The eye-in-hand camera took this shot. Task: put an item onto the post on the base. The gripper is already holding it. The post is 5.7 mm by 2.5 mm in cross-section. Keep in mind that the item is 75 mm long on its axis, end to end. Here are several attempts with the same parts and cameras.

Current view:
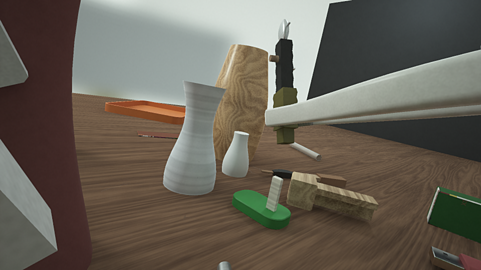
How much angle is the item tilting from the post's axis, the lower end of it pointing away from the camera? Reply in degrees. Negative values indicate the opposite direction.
-15
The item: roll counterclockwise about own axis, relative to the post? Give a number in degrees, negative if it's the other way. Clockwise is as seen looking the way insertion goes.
-37
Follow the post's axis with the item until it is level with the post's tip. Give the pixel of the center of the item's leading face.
(278, 174)

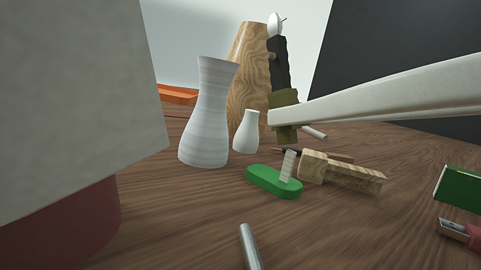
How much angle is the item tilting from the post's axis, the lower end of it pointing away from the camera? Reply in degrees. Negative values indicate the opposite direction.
-9
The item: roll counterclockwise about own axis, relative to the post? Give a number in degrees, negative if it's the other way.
-9
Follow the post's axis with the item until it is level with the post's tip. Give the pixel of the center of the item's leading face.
(286, 149)

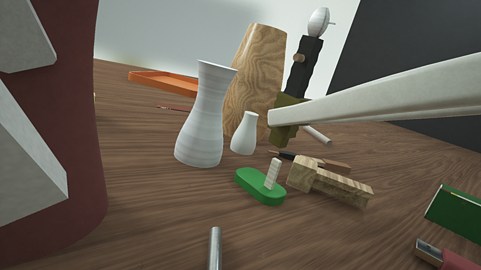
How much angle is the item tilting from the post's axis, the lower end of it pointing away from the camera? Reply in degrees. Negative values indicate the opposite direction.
+5
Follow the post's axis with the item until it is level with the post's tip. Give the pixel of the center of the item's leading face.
(272, 156)

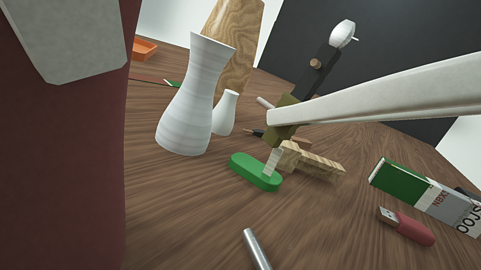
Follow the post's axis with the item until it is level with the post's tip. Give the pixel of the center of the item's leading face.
(268, 144)

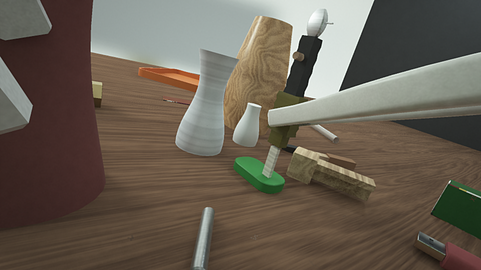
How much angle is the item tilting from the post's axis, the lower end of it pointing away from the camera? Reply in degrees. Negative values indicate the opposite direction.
0
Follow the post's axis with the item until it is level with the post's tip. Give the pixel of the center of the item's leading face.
(275, 147)

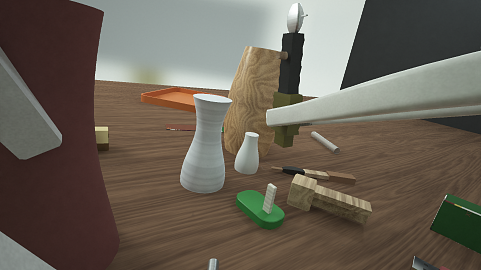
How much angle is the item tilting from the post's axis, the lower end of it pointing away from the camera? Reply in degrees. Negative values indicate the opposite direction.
+2
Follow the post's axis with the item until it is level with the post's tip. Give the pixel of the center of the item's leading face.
(273, 186)

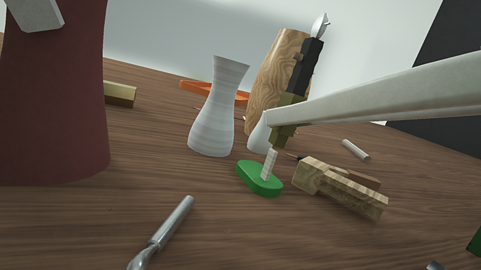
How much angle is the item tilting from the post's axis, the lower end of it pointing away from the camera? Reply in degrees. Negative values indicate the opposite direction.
-5
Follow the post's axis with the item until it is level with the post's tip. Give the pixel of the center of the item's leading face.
(274, 149)
